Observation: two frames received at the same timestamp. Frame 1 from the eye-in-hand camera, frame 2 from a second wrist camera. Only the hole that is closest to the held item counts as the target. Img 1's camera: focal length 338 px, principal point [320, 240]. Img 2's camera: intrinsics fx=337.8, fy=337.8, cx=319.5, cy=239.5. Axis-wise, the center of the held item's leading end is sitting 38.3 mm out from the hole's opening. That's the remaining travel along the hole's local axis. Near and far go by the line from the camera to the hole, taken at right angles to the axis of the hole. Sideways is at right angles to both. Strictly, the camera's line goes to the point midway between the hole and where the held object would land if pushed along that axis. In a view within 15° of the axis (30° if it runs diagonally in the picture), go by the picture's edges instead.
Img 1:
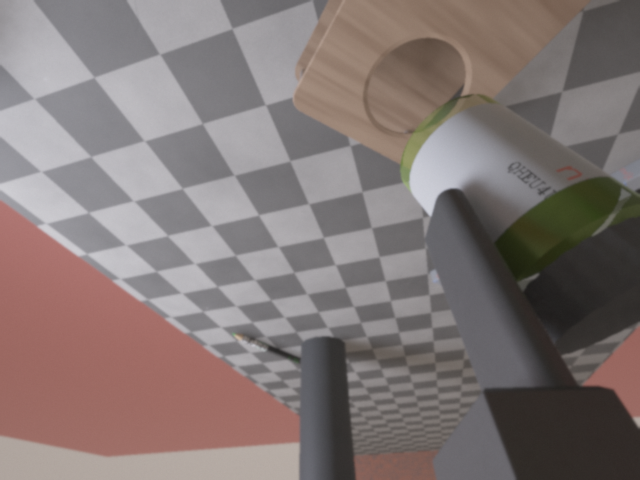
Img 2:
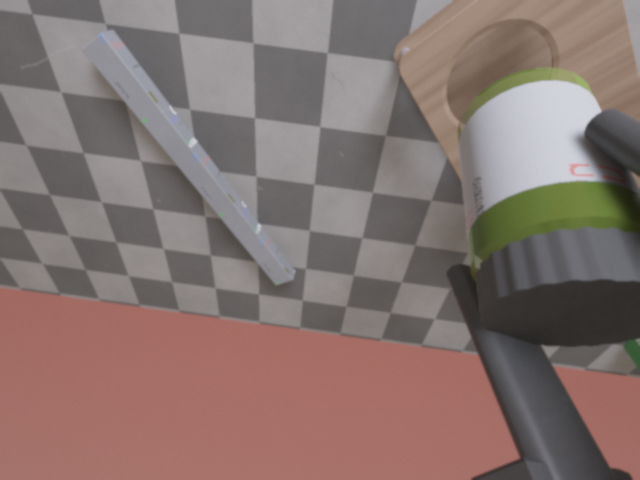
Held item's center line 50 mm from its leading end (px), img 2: [550, 238]
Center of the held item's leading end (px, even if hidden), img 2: [519, 121]
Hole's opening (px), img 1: [416, 91]
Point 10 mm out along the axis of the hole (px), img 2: [505, 88]
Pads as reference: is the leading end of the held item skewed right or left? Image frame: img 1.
Left
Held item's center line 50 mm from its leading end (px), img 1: [551, 242]
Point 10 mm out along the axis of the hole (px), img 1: [421, 103]
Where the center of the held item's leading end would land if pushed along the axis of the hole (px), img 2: [487, 90]
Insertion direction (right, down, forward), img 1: [-0.02, -0.76, 0.65]
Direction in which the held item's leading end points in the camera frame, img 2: [0.16, -0.82, 0.55]
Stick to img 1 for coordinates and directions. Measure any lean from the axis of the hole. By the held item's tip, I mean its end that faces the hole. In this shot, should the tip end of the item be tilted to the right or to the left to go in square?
It should be tilted to the right.
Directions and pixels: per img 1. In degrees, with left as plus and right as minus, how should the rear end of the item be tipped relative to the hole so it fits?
+16°
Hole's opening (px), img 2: [498, 82]
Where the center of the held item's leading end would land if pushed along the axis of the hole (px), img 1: [425, 96]
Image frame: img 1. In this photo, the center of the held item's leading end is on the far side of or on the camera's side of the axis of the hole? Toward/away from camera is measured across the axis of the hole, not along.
Far side
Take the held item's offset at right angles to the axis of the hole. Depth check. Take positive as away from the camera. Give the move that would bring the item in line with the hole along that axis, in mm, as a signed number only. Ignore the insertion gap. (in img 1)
-4
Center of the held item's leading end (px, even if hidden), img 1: [448, 146]
